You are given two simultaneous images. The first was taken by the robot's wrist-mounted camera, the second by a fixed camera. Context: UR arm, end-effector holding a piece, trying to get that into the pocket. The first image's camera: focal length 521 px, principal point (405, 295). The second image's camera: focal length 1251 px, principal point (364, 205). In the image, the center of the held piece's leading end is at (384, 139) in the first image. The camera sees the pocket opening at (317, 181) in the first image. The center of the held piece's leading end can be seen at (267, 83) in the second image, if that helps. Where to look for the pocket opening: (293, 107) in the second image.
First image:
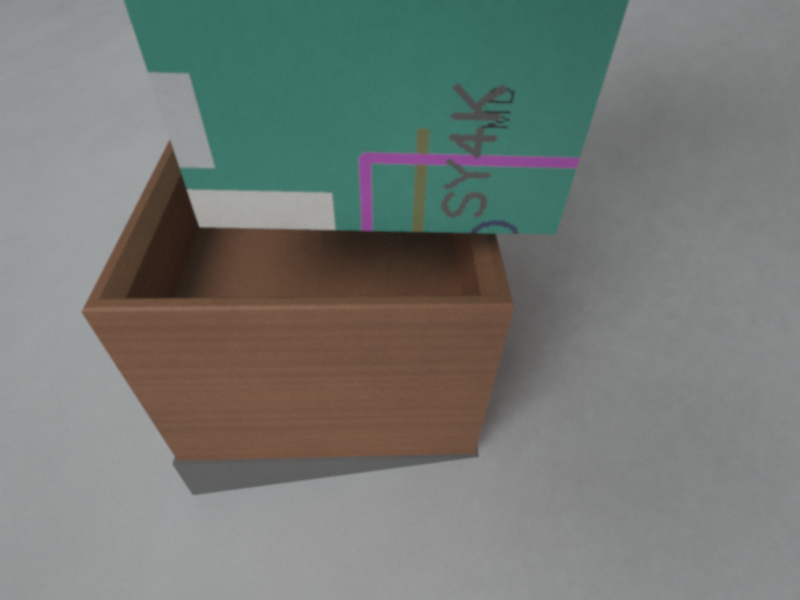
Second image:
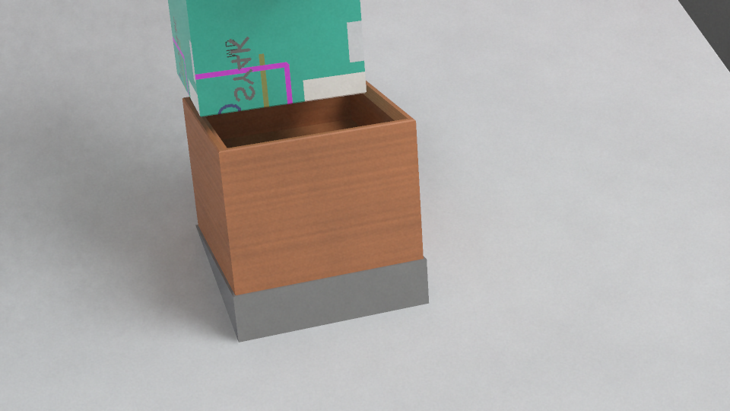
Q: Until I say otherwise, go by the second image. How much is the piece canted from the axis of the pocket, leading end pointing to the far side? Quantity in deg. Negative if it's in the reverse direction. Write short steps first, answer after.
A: If it were straight, the piece would be seen about 74° from end-on
It's seen about 74° from end-on
Its tail end leans 74 - 74 = 0°
So: 0
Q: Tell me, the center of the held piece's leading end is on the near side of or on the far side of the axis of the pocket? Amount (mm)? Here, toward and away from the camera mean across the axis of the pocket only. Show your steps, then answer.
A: The second image: leading end at (267, 83), pocket at (293, 107)
The first image: leading end at (384, 139), pocket at (317, 181)
Let g be the gap along the axis, d the offset away from the second image's camera, and s the offset to the right in the second image
s ≈ -6.8 mm
In the second image it looks 7.9 mm out along the axis: 0.96 g + 0.29 d = 7.9
In the first image it looks 11.5 mm across the axis (right is positive): 0.94 d - 0.35 s = 11.5
Solving: g = 5.3 mm, d = 9.7 mm
So: Far side, 9.7 mm
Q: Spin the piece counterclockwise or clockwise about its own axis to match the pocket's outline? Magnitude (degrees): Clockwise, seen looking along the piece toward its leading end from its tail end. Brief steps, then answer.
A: Across its leading end, its midline runs from (188, 94) to (345, 72)
Matched to the pocket, that would run from (188, 95) to (344, 71)
So it's rolled about 2° clockwise
So: Counterclockwise, 2°
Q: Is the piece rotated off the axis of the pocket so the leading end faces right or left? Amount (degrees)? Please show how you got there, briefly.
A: Leading end at (267, 83)
20 mm back along its center line: (261, 17)
If it were straight, that would be at (261, 17)
The difference has a component of 0.0 px right
At about 3.45 px/mm, that's 0.0 / 3.45 = 0.0 mm
Its tail end leans asin(0.0 / 20) = 0° that way
So: 0°
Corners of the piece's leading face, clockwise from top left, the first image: (265, 72), (507, 79), (555, 236), (200, 229)
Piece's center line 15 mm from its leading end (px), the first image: (383, 46)
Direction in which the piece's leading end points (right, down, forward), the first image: [-0.03, 0.68, 0.73]
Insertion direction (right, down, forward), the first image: [-0.03, 0.68, 0.73]
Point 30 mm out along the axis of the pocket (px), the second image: (284, 6)
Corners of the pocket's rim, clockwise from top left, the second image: (196, 98), (348, 75), (398, 117), (229, 145)
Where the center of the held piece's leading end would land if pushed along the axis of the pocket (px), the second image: (269, 100)
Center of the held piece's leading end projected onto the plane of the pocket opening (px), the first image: (384, 166)
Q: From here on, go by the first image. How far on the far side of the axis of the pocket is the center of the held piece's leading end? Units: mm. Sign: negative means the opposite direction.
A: 3.8
